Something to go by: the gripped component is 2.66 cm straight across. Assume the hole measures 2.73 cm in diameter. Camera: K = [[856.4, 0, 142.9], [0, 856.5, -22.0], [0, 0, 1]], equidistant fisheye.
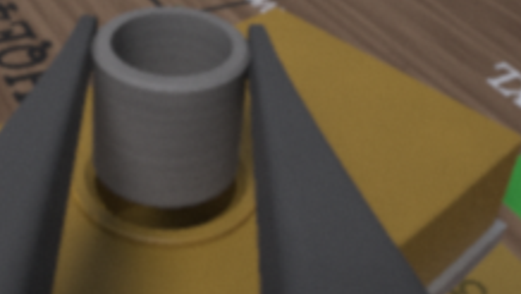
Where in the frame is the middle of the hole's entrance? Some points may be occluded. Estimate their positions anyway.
(166, 174)
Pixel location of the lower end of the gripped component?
(165, 158)
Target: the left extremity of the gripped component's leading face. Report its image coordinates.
(92, 153)
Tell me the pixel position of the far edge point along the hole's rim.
(168, 131)
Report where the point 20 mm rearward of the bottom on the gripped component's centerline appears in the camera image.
(170, 66)
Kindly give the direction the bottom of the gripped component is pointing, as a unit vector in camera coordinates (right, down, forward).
[-0.03, 0.89, 0.45]
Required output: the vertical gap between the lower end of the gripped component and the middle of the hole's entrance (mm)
7.1 mm
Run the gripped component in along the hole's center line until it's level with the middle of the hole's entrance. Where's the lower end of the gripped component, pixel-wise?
(163, 187)
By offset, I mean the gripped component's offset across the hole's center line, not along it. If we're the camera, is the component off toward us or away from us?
toward us
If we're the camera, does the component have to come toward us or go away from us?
away from us
